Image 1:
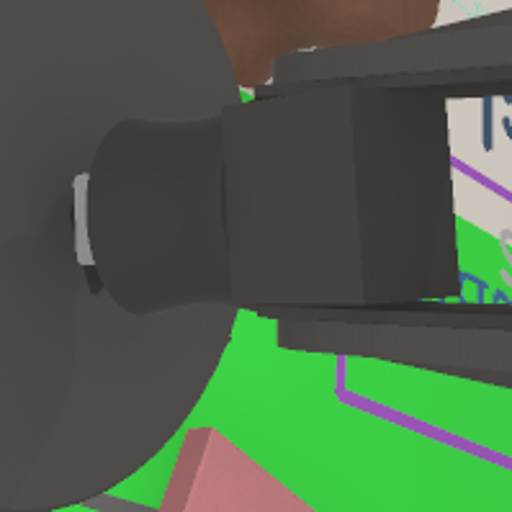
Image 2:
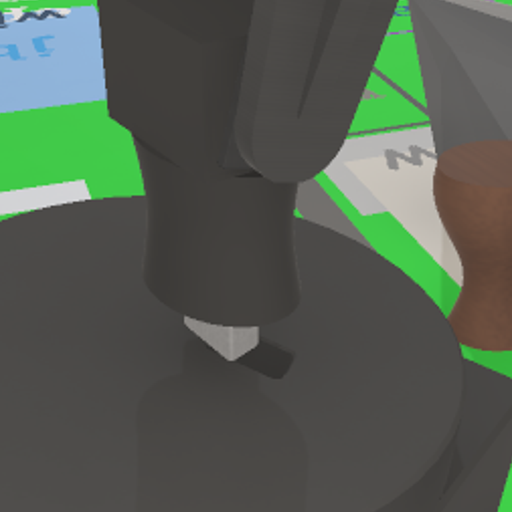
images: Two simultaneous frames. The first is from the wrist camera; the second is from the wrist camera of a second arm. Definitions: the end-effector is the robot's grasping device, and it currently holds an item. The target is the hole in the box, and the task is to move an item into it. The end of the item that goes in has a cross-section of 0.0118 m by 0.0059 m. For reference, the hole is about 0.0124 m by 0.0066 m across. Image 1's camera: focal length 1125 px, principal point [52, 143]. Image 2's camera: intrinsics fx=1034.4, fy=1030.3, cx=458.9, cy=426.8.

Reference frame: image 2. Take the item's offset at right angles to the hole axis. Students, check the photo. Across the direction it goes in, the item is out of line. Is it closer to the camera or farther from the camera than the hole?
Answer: Farther
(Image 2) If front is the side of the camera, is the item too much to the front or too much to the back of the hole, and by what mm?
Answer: Too much to the back, 0.8 mm.
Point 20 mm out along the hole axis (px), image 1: [214, 246]
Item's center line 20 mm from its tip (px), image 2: [219, 210]
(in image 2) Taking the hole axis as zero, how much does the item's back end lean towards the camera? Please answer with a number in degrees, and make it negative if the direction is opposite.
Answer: -1
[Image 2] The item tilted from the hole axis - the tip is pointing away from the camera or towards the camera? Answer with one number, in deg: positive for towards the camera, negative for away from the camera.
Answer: 1
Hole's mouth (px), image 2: [254, 351]
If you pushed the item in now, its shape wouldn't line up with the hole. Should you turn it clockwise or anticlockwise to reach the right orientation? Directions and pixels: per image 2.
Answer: Turn it anticlockwise.
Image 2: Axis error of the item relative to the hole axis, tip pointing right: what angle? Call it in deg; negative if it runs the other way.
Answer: 3
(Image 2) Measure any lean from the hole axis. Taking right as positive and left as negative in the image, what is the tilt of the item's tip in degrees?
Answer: 3°
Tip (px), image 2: [223, 335]
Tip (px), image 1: [91, 220]
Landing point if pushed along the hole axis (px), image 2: [223, 345]
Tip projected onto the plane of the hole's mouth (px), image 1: [81, 220]
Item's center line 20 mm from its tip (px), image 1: [205, 210]
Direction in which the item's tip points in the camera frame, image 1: [-0.65, 0.10, 0.75]
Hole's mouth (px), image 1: [98, 244]
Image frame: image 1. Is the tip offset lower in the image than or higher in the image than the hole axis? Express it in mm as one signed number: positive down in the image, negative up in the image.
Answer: -3.3
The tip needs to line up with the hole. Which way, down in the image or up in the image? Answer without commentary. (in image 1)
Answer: Down
